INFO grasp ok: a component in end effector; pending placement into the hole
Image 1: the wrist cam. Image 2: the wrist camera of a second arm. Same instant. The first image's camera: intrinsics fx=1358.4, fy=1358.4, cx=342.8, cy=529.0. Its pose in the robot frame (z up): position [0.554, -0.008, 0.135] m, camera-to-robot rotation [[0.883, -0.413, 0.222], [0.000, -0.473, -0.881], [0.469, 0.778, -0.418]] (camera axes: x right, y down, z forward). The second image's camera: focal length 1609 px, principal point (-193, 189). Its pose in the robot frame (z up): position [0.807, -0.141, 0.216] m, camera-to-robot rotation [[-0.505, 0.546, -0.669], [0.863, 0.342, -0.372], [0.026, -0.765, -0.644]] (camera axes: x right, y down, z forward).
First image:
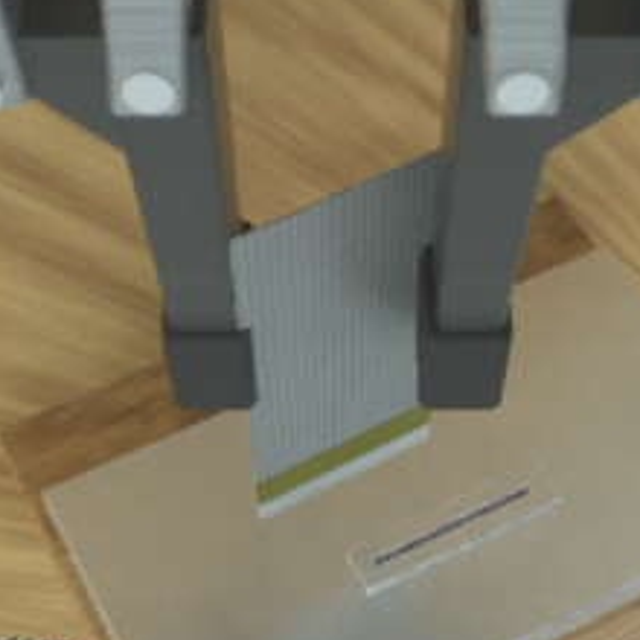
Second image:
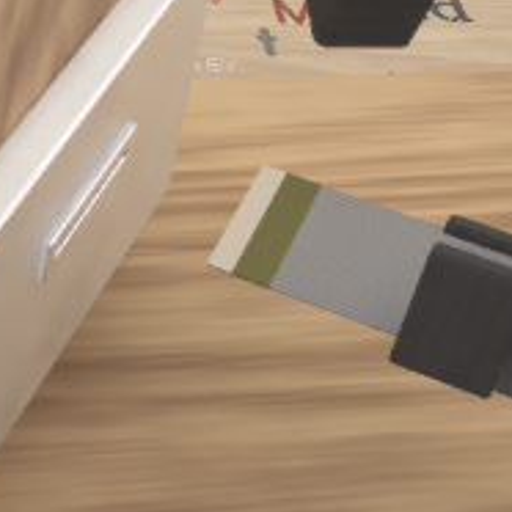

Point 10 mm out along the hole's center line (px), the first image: (459, 492)
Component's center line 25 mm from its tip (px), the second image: (390, 269)
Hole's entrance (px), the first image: (454, 524)
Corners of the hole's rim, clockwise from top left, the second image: (126, 151), (125, 156), (56, 254), (57, 249)
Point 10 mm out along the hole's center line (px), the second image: (153, 223)
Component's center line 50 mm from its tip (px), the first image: (345, 249)
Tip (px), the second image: (235, 213)
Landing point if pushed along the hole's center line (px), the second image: (126, 173)
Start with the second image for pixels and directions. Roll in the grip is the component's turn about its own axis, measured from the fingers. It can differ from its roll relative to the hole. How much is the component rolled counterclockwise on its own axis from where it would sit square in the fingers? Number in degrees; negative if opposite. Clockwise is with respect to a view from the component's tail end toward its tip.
30
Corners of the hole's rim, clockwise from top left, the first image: (375, 558), (528, 485), (531, 490), (378, 563)
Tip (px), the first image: (344, 476)
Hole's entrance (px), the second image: (92, 201)
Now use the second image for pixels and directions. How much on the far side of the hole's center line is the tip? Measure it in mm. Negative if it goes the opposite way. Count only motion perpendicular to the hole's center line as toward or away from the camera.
16.4
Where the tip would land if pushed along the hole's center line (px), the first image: (344, 538)
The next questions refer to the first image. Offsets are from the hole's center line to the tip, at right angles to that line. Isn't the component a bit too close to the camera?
Yes
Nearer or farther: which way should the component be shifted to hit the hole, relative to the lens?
Farther
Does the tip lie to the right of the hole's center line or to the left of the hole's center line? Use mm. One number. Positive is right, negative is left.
-17.0
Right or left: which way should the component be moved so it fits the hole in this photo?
right
